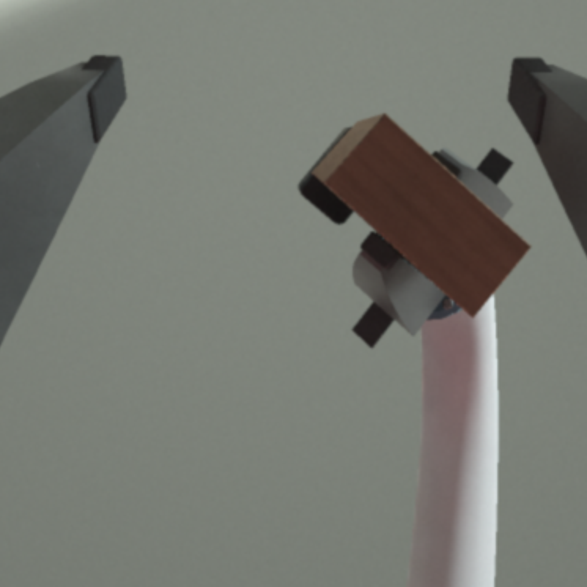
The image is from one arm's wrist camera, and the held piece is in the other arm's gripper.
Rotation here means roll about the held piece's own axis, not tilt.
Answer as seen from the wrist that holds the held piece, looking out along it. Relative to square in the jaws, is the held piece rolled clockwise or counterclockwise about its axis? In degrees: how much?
3° counterclockwise
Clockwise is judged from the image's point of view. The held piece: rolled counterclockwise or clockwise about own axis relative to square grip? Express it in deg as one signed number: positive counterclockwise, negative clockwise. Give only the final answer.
-3
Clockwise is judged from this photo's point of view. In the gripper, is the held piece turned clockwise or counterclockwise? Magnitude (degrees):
3° clockwise
